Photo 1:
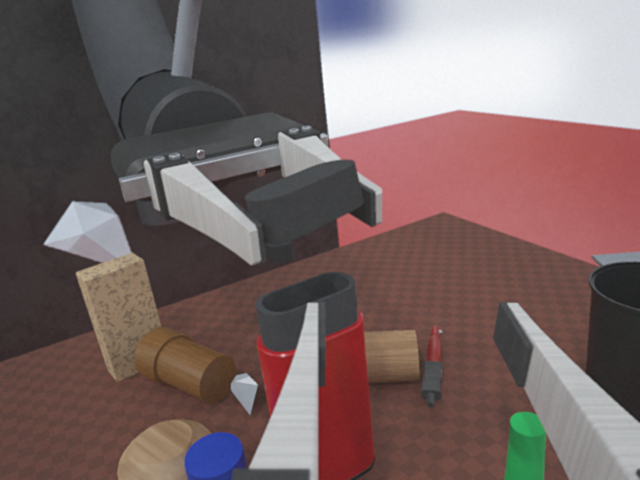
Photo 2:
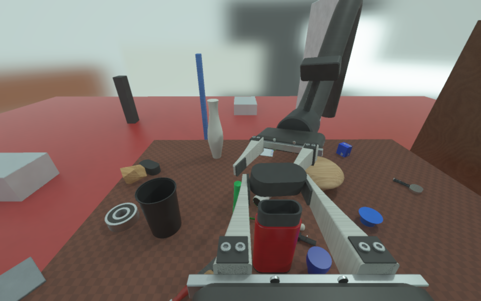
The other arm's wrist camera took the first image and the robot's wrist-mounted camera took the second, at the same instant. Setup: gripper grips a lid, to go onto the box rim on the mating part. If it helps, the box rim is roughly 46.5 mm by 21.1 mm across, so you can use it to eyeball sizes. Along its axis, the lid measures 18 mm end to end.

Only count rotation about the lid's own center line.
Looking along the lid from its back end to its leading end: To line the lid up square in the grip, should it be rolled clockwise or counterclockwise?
Clockwise
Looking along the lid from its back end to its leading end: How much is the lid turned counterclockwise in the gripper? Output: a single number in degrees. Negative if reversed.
8
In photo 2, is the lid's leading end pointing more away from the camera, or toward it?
Away
